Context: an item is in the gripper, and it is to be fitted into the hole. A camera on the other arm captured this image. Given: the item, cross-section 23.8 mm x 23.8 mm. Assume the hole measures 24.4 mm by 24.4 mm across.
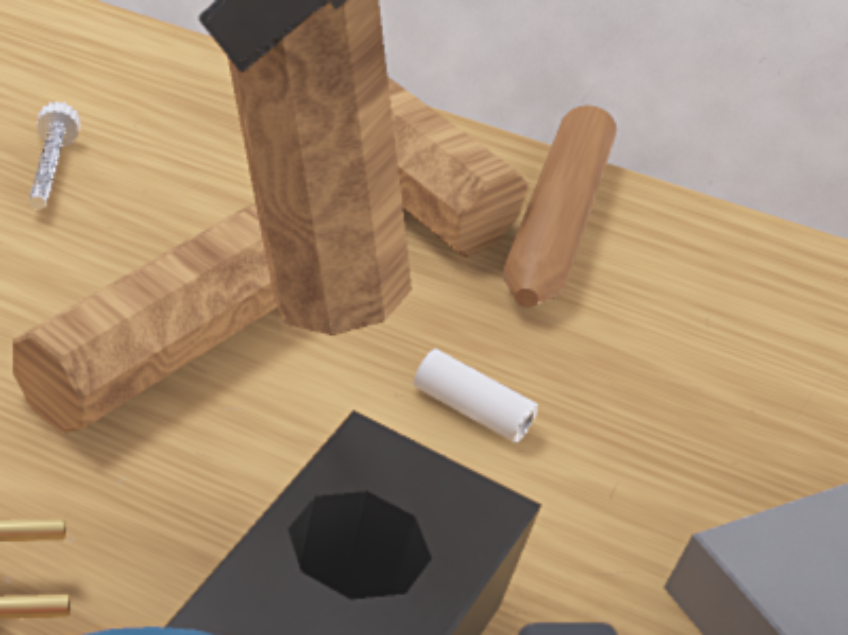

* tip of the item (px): x=341, y=296
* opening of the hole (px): x=359, y=543
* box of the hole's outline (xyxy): [289, 491, 429, 598]
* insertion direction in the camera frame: [-0.03, 0.67, 0.74]
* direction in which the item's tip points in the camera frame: [0.24, 0.73, 0.64]
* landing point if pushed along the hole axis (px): x=320, y=396
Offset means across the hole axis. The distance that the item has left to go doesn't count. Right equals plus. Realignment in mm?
13.5 mm
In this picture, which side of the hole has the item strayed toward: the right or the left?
It has strayed toward the left.
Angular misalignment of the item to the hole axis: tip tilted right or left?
right
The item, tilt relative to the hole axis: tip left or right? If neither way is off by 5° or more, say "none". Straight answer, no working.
right
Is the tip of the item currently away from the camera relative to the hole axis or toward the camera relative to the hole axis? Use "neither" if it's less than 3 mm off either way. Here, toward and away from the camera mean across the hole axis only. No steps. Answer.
away
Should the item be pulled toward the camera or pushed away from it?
pulled
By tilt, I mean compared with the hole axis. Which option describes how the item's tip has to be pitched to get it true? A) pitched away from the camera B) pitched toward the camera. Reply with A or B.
A
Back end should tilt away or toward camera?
toward
